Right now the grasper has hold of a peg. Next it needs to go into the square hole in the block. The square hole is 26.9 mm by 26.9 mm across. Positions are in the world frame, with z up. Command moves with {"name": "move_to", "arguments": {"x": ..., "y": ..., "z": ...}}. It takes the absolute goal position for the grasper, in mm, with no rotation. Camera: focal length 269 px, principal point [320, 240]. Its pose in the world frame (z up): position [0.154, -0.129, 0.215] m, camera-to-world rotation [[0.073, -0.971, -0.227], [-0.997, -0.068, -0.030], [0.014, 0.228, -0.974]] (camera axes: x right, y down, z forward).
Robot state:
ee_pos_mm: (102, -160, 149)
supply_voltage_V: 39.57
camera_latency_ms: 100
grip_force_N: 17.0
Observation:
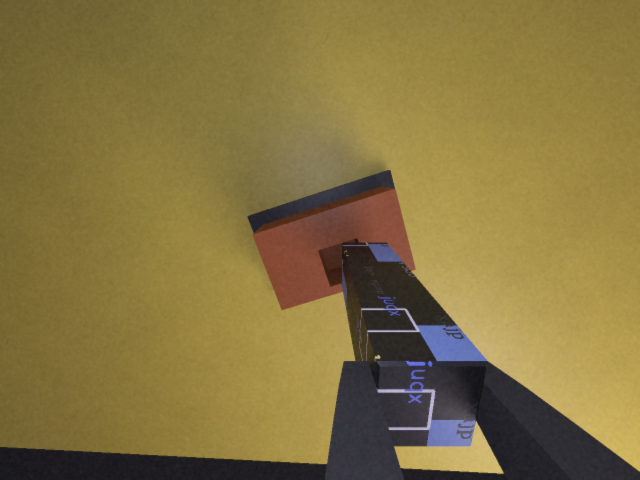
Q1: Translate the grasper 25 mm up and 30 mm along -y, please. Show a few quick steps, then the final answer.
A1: Now at (102, -160, 149)
Move by (0, -30, 25)
x: 102 + 0 = 102
y: -160 - 30 = -190
z: 149 + 25 = 174
=> {"name": "move_to", "arguments": {"x": 102, "y": -190, "z": 174}}
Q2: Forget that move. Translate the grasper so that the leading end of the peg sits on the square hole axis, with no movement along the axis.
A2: {"name": "move_to", "arguments": {"x": 97, "y": -149, "z": 149}}
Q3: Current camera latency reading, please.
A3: 100 ms
